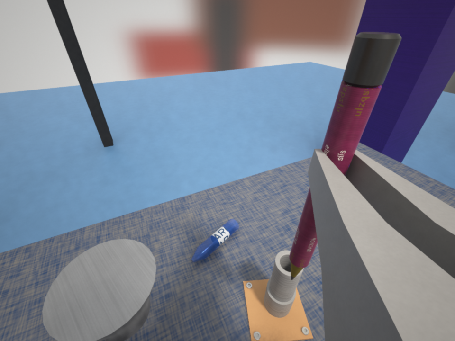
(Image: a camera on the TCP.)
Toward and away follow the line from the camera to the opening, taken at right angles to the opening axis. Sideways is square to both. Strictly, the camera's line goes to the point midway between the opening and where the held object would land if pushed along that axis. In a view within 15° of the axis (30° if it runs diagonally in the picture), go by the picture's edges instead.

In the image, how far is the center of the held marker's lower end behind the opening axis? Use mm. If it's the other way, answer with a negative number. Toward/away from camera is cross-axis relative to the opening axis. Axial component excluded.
-21.2
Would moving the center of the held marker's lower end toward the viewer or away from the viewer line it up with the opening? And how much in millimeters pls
away, 21.2 mm
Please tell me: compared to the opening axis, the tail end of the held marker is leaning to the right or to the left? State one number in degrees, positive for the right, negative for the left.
0
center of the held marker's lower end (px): (291, 279)
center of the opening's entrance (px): (289, 262)
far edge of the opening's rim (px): (292, 255)
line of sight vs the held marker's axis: 30 degrees
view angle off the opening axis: 34 degrees
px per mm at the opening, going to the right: 1.4
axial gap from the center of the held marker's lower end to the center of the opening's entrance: 15.3 mm
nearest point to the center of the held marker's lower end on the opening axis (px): (292, 251)
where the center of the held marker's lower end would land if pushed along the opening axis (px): (288, 290)
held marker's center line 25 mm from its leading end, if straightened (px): (299, 258)
